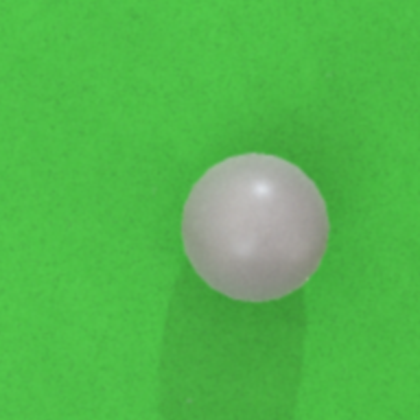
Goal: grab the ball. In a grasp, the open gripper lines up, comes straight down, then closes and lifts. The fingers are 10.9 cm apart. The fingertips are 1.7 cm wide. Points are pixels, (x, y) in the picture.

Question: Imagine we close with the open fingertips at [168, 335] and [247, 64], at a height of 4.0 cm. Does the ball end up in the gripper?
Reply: No
